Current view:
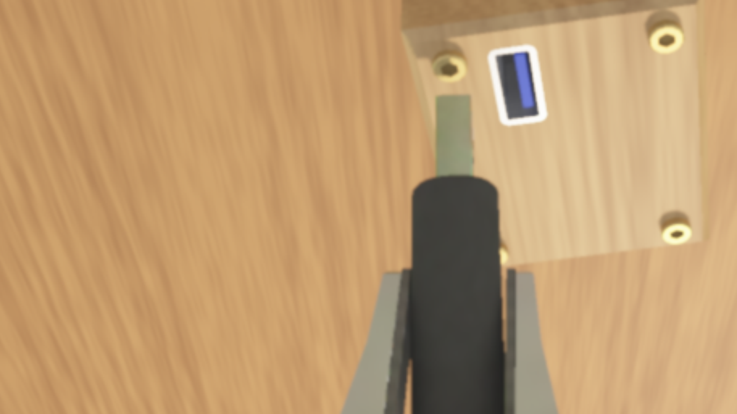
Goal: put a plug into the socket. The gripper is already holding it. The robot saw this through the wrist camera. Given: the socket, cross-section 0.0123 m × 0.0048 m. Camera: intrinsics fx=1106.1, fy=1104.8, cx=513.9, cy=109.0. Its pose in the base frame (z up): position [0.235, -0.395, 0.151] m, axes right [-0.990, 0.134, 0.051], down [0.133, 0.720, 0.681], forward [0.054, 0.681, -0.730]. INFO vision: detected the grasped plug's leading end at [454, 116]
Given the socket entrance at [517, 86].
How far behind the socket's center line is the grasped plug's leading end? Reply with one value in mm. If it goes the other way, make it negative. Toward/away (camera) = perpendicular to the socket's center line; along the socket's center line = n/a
-2.4

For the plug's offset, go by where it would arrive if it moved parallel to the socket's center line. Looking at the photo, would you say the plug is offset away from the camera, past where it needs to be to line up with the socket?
No

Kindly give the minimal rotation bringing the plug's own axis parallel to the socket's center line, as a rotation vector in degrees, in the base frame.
[17, -3, 0]

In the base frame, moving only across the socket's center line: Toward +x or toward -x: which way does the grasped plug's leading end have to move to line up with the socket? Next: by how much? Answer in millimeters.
8.2 mm -x

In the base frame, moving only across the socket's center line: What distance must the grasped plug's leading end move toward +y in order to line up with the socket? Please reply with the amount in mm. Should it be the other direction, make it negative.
3.3

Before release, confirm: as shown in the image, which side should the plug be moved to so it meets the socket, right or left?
Right

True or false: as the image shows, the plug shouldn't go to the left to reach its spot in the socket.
True

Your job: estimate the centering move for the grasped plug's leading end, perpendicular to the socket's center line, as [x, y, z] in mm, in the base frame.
[-8.2, 3.3, 0.0]

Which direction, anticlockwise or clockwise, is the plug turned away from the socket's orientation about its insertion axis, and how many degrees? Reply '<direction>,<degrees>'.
clockwise,7.5

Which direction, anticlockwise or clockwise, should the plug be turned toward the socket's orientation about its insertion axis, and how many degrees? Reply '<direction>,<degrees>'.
anticlockwise,7.5

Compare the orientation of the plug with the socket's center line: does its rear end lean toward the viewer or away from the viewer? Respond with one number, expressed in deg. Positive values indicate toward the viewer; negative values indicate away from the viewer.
-17.5

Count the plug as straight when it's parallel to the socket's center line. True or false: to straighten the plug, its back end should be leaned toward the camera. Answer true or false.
true
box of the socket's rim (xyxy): [493, 49, 540, 120]
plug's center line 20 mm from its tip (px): [457, 262]
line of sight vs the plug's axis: 60.9°
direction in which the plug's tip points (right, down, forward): [-0.04, -0.87, 0.49]
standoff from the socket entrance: 7.9 mm
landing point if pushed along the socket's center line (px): [454, 76]
